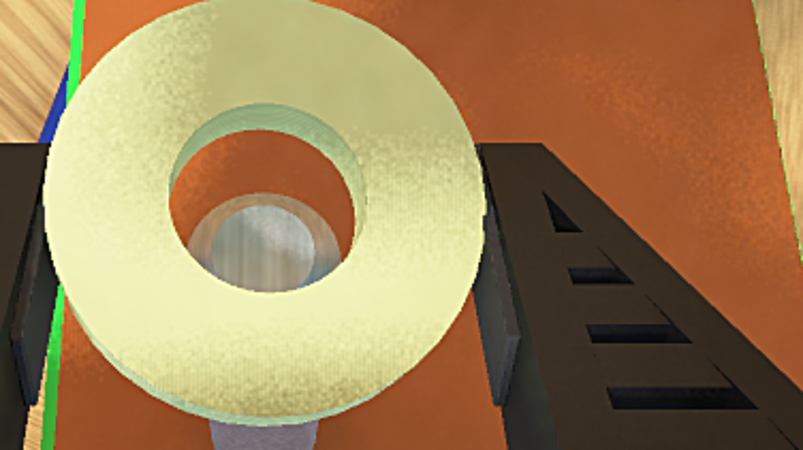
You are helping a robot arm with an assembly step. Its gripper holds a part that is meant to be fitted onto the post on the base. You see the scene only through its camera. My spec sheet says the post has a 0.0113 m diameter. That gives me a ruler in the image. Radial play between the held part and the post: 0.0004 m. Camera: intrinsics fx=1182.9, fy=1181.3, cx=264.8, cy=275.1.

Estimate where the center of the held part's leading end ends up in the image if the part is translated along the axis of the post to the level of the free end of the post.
(262, 262)

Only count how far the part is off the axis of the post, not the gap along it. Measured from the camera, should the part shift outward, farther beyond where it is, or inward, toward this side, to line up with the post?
Outward

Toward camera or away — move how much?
1 mm away from the camera.

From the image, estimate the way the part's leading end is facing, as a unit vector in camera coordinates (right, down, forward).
[-0.09, 0.25, 0.96]

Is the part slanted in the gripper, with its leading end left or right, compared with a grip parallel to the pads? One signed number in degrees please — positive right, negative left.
-5.2

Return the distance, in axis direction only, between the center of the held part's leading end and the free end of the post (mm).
7 mm

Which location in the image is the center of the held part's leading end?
(262, 217)

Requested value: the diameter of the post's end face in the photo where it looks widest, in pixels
103 px

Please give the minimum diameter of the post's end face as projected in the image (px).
94 px

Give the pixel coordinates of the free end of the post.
(262, 252)

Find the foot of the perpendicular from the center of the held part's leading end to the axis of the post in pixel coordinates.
(262, 205)

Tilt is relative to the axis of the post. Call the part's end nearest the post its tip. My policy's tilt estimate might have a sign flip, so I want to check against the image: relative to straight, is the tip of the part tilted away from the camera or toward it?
The tip is tilted away from the camera.

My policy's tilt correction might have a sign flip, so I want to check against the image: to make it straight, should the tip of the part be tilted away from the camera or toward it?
The tip should be tilted toward the camera.

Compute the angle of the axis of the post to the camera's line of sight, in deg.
23.7°
